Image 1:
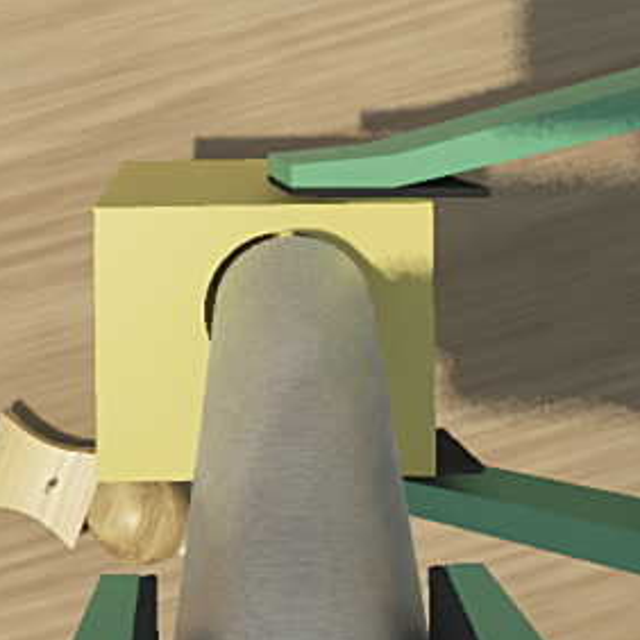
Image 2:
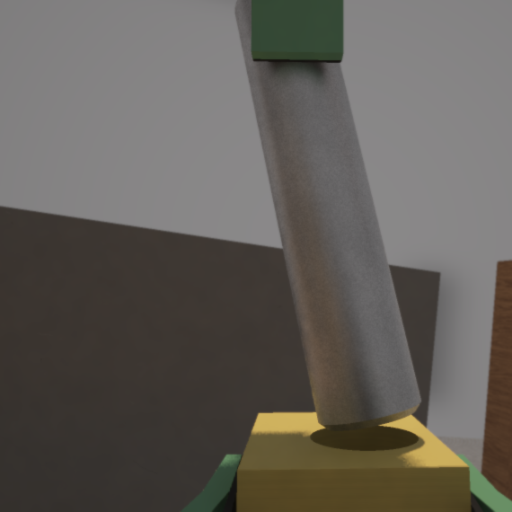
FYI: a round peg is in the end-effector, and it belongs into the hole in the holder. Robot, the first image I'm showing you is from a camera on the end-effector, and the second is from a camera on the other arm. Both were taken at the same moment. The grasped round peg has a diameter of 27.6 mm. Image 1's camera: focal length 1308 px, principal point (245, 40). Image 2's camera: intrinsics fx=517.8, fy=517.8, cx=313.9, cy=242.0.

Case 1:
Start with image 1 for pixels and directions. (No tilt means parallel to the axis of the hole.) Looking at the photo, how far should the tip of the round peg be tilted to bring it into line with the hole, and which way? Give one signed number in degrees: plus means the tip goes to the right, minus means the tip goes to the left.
-3.3°
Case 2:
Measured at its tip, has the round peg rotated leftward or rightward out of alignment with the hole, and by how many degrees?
Rightward, 3.3°
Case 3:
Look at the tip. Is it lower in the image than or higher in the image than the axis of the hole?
Higher
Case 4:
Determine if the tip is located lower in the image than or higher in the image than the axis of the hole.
Higher
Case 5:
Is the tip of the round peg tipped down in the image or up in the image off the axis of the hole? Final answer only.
Up
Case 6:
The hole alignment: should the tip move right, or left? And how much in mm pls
Left, 1.5 mm
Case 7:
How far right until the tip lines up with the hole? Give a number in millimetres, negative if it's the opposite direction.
-1.5
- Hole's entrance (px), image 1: (283, 310)
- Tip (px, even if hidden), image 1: (293, 306)
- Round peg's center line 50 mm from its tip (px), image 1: (296, 451)
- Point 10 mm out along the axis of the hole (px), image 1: (286, 323)
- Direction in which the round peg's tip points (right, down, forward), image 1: [0.03, -0.21, 0.98]
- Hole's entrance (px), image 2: (363, 436)
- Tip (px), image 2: (371, 418)
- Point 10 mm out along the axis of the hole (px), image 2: (363, 397)
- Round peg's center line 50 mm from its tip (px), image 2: (330, 235)
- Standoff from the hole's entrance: 4.8 mm
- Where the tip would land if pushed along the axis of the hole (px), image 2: (371, 437)
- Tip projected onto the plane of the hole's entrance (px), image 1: (291, 300)
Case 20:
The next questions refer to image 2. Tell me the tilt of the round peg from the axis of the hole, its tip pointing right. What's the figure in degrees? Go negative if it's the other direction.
+11.9
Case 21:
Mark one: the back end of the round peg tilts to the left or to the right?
left
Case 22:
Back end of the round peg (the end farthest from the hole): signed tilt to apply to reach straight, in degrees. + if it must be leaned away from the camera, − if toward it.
-1.9°
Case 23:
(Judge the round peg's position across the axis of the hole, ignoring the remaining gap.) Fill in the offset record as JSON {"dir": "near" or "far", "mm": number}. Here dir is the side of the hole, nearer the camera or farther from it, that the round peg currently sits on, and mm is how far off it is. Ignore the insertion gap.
{"dir": "near", "mm": 1.3}
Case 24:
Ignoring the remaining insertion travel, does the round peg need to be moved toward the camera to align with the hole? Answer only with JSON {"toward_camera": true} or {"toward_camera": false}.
{"toward_camera": false}
